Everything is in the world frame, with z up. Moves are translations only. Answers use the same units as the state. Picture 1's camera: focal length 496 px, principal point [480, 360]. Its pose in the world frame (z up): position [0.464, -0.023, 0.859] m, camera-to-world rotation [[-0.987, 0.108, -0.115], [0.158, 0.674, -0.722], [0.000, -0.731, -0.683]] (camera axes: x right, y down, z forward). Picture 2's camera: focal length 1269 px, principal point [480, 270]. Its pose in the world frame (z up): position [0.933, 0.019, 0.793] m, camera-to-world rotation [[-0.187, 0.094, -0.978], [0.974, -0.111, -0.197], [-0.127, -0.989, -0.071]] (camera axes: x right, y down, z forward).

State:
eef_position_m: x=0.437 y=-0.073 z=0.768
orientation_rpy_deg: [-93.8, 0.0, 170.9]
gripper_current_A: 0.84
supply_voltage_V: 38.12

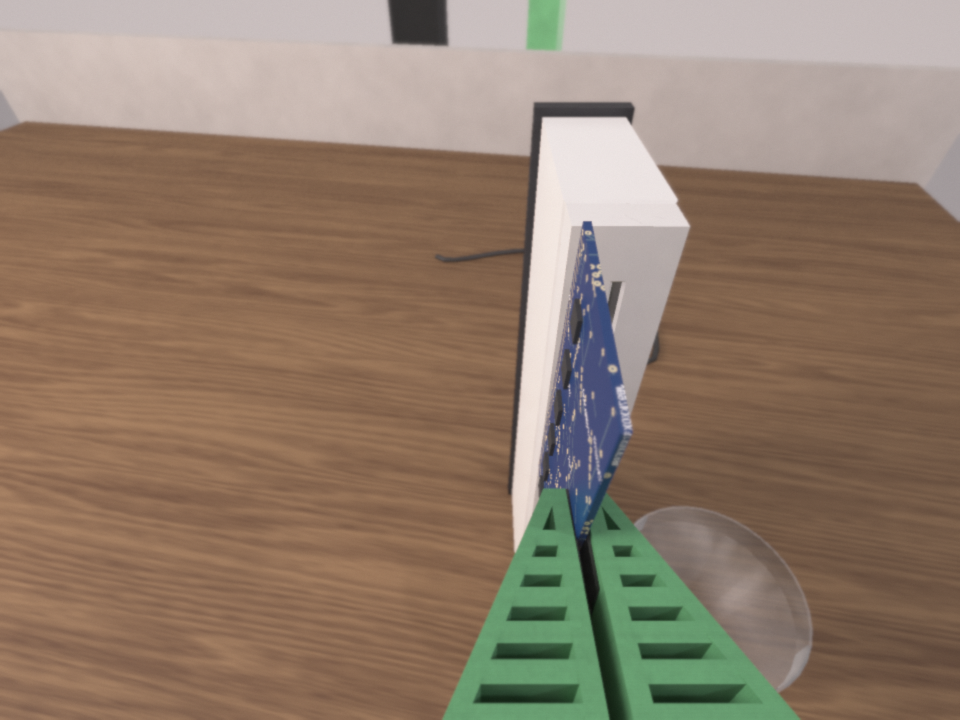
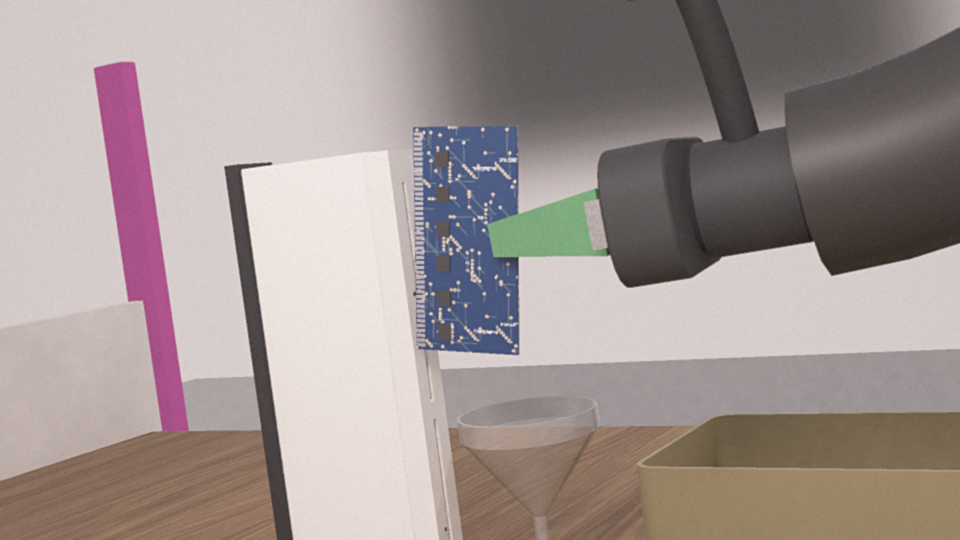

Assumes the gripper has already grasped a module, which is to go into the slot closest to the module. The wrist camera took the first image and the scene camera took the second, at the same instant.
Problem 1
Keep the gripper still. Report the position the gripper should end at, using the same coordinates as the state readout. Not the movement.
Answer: x=0.437 y=-0.073 z=0.768
